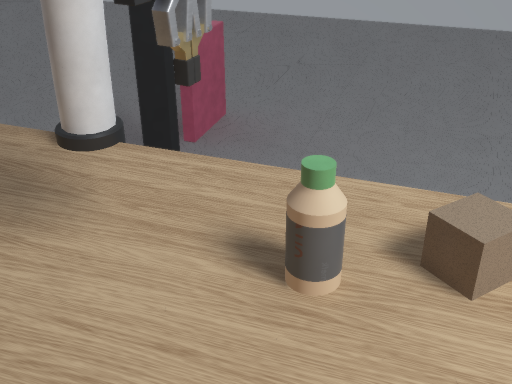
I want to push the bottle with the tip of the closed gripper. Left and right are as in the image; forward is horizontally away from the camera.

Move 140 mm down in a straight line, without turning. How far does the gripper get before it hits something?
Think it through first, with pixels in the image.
Path of the gripper's tip: (188, 82) to (198, 241)
Height above the table: 184 mm to 45 mm
Nothing is in the way.
Answer: All the way
